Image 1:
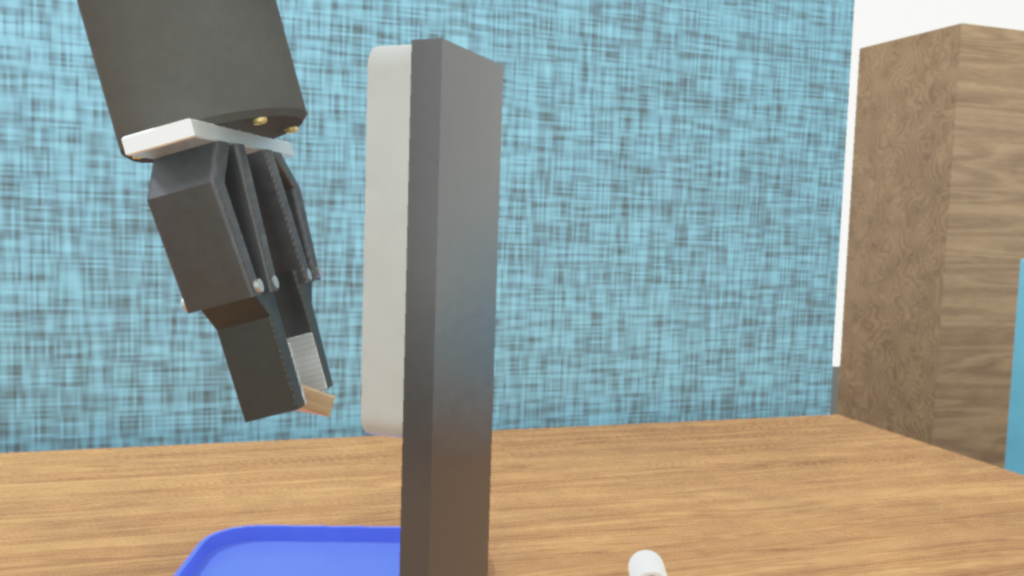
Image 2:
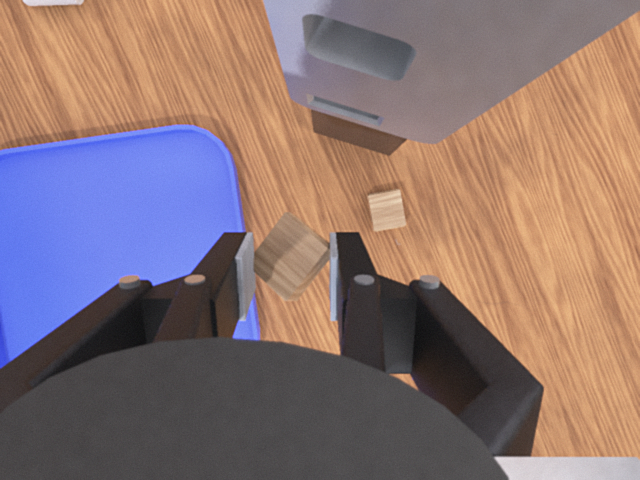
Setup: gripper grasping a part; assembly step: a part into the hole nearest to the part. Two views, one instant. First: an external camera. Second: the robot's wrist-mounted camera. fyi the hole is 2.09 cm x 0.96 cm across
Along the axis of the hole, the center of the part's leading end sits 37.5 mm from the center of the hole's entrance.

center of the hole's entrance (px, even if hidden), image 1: (406, 386)
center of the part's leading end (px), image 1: (313, 400)
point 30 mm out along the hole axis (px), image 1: (333, 378)
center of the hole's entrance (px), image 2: (344, 110)
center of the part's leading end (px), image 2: (312, 229)
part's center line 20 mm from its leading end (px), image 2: (275, 277)
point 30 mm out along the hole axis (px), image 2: (315, 205)
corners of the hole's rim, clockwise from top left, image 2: (311, 96), (379, 117), (375, 124), (311, 104)
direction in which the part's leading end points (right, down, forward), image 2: [0.61, -0.79, -0.11]
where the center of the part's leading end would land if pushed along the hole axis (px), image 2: (346, 117)
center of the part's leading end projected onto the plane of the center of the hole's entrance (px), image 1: (405, 411)

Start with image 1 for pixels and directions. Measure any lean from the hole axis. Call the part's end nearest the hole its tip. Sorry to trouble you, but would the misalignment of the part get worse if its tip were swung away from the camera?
No

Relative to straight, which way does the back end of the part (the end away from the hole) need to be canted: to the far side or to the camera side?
Camera side

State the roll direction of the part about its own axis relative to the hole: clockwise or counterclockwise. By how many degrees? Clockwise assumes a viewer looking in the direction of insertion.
counterclockwise, 23 degrees

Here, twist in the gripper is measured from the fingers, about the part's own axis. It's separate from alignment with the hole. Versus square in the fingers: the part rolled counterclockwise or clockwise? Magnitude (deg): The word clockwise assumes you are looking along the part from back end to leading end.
counterclockwise, 26 degrees
